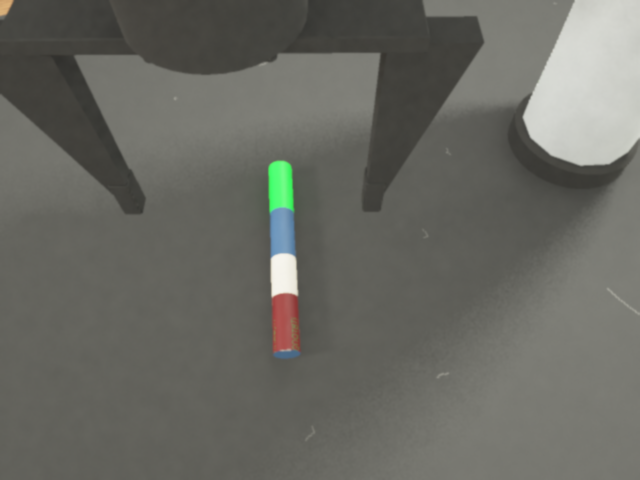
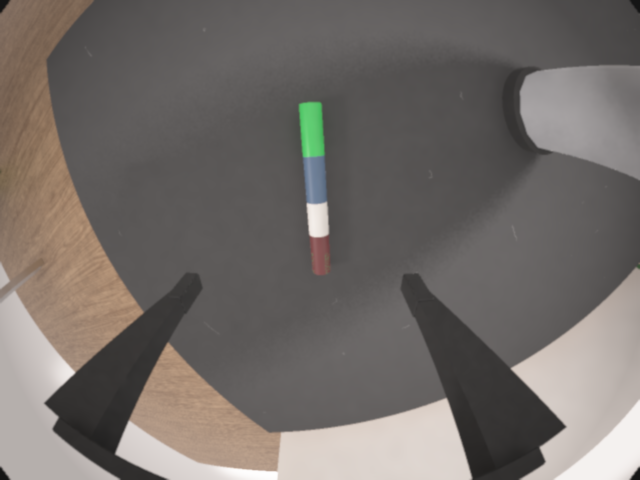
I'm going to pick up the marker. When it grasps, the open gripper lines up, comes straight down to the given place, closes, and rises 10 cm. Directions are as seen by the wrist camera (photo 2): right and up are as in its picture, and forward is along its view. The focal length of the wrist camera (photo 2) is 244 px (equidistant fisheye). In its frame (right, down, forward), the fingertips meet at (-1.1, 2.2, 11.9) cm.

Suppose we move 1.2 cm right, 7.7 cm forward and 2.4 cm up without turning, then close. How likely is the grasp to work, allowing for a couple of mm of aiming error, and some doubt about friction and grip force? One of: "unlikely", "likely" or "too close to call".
unlikely

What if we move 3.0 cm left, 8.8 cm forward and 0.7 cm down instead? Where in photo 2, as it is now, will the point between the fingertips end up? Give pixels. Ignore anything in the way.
(272, 272)

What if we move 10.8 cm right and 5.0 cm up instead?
(484, 191)
